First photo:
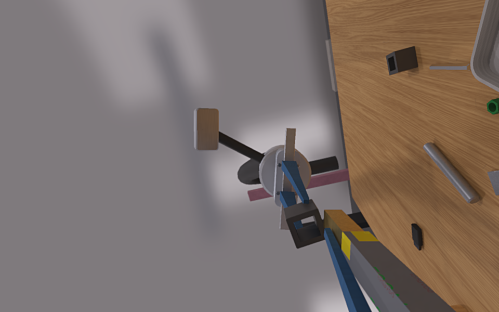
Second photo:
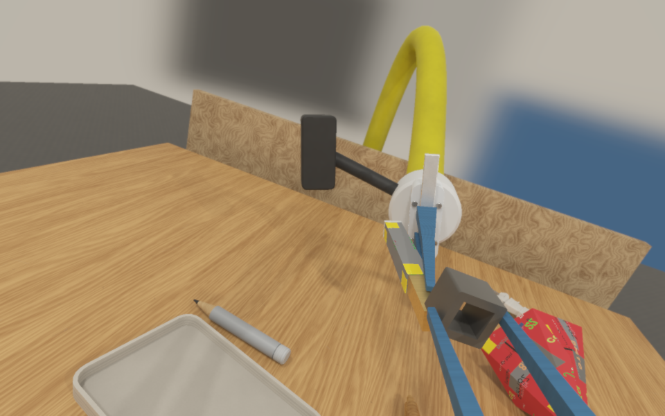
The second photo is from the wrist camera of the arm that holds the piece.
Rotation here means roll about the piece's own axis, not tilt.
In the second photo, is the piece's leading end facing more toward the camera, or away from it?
away

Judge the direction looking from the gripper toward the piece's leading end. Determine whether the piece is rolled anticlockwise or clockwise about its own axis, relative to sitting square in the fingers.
clockwise

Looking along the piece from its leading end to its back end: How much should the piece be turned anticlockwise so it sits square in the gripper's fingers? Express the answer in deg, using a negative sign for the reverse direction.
-23
